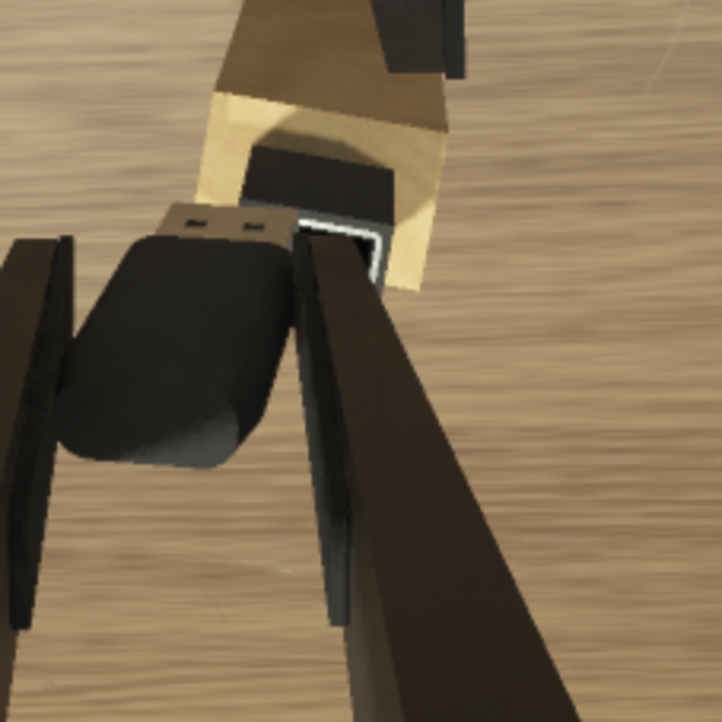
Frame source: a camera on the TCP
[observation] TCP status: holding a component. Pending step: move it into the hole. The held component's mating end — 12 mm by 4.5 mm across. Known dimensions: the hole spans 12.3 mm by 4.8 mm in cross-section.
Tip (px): (234, 227)
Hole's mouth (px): (310, 250)
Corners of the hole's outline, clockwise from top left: (252, 215), (376, 238), (368, 284), (244, 262)
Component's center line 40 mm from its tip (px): (147, 419)
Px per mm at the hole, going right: 10.2
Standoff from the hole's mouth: 7.8 mm
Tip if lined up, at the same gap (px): (306, 281)
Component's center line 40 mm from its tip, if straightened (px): (188, 429)
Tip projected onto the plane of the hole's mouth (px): (241, 199)
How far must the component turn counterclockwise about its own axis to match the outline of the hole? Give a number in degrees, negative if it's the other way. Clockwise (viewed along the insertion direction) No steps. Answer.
-9
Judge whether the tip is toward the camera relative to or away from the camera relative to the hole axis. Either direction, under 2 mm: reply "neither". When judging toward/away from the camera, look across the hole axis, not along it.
Toward
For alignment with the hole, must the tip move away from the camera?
Yes
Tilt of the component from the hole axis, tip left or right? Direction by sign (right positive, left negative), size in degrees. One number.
4
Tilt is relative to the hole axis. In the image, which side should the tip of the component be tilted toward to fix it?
Left
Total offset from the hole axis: 8.4 mm
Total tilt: 4°
